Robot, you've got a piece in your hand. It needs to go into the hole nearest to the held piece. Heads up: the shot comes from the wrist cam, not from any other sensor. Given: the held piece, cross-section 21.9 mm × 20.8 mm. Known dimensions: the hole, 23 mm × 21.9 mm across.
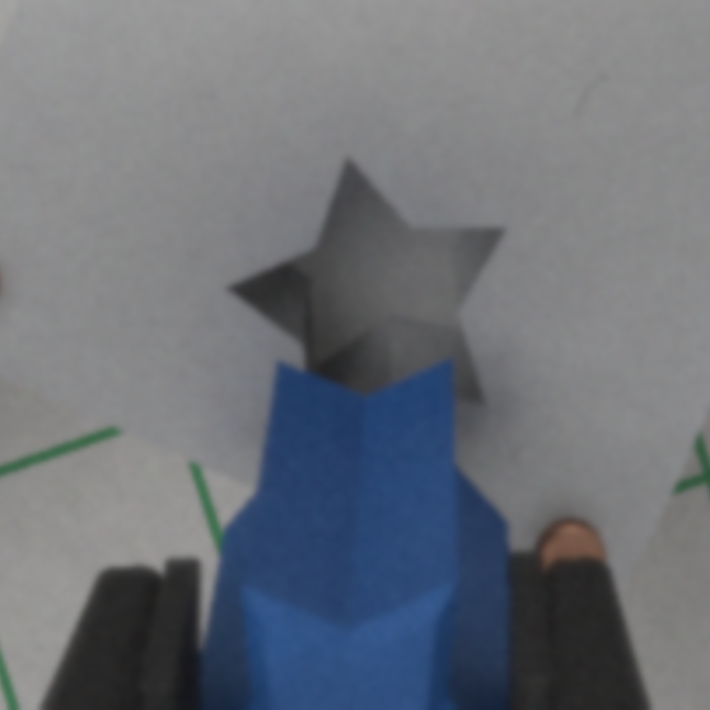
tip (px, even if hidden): (366, 471)
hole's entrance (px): (375, 303)
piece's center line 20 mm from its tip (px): (358, 602)
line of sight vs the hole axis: 19 deg
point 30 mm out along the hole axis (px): (376, 457)
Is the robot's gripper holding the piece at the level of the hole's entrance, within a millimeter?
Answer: no
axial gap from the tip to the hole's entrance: 5 mm
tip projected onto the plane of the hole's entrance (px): (366, 445)
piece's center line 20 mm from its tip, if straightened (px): (366, 591)
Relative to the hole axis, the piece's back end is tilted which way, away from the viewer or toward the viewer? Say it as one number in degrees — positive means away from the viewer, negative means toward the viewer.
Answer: 2
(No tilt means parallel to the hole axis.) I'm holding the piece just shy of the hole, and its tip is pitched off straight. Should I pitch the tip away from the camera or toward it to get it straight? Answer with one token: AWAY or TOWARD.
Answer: AWAY
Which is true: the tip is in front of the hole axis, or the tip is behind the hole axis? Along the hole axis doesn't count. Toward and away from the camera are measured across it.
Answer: behind
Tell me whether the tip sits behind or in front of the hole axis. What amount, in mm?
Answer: 11 mm behind
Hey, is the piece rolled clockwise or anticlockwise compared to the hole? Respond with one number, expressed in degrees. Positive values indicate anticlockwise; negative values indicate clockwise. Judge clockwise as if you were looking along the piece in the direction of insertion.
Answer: 25
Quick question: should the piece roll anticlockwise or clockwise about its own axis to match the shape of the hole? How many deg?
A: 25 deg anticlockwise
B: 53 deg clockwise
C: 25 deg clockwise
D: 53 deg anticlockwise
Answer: C
